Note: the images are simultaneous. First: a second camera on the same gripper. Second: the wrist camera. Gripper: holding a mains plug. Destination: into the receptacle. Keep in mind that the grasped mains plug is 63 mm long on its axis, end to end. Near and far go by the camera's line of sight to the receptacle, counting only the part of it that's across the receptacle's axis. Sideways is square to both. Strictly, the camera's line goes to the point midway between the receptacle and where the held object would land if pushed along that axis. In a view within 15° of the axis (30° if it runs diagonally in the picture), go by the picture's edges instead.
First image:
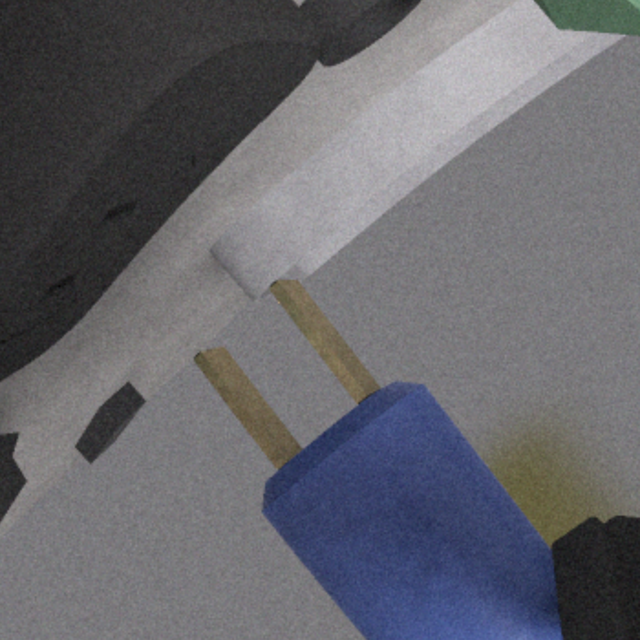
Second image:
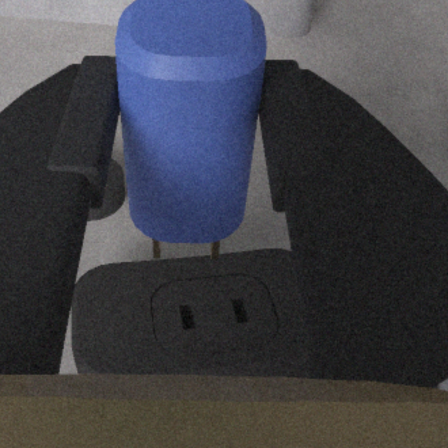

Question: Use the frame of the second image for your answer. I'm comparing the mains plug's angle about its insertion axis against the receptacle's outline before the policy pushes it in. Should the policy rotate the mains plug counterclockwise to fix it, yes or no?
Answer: Yes.

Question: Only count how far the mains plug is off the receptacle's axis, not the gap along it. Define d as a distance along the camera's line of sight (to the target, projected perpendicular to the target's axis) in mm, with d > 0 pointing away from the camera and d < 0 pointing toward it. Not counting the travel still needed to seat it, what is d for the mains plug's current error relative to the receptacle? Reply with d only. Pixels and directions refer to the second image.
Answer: 5

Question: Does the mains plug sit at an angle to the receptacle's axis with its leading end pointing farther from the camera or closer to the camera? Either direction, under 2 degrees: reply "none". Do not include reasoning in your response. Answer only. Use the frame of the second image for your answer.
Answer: Farther

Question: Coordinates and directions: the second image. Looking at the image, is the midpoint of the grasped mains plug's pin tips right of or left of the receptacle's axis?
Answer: Left

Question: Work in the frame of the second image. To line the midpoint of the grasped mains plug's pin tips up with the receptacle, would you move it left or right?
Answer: Right
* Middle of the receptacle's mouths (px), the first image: (92, 249)
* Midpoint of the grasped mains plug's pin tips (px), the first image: (243, 316)
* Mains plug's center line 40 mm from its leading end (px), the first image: (450, 580)
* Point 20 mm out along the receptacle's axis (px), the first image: (200, 373)
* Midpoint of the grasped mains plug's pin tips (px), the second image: (186, 248)
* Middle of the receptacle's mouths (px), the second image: (214, 312)
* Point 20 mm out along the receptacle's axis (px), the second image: (217, 259)
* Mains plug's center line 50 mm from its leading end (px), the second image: (189, 83)
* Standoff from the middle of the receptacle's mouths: 18 mm
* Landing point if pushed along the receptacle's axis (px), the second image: (185, 297)
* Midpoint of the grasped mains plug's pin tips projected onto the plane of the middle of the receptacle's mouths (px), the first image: (146, 204)

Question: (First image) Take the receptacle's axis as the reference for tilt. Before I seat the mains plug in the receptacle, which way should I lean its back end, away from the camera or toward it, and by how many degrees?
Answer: Away from the camera, by 9.3 degrees.

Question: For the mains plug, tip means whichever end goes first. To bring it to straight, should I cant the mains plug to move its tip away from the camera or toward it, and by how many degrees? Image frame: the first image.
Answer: Tip toward the camera, 9.3°
